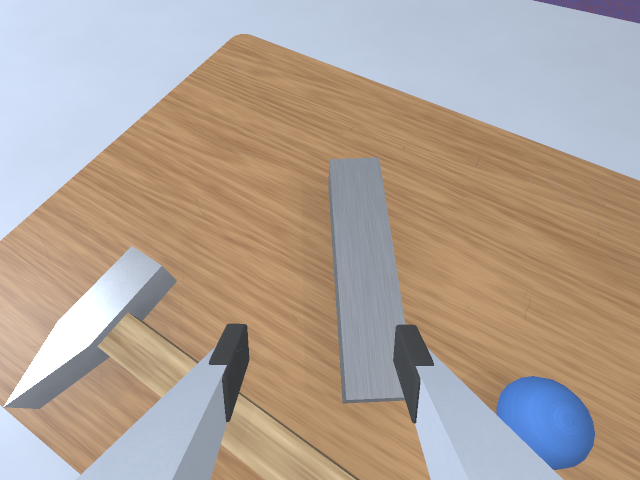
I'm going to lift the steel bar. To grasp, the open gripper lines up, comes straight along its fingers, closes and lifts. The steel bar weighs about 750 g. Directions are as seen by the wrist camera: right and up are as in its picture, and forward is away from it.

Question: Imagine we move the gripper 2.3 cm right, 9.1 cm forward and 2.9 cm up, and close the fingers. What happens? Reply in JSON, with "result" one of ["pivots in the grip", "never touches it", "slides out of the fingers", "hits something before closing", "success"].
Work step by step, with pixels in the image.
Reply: Open fingertips: [327, 237] and [401, 238]
Their height above the table: 1.8 cm
Way in: clear.
The fingers overlap it by 1.9 cm from their tips.
Width at the pads: 2.9 cm
Once gripped, the pads press on it head-on.
Weight: about 750 g
Center of mass: [362, 268]
The pads can hold that.
Answer: {"result": "success"}
